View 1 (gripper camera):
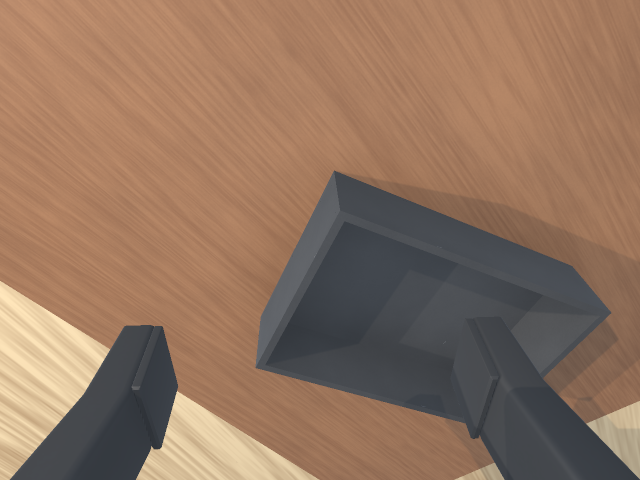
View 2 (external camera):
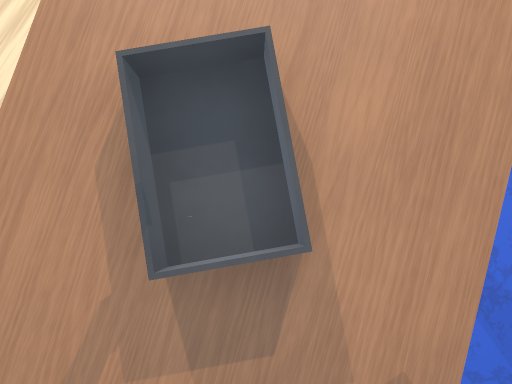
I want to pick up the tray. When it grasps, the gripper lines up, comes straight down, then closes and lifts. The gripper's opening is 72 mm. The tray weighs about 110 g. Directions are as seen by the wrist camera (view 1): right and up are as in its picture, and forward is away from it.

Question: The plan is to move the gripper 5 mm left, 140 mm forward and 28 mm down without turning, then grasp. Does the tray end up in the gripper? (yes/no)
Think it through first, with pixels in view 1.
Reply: Open fingertips: (244, 342) and (372, 338)
Their height above the table: 22 mm
Way in: clear.
The fingers overlap it by 18 mm from their tips.
Width at the pads: 32 mm
Once gripped, the pads press on it about 20° from head-on.
Weight: about 110 g
Center of mass: (417, 307), 81 mm horizontally from the middle of where it's gripped
The pads can hold that.
Answer: yes
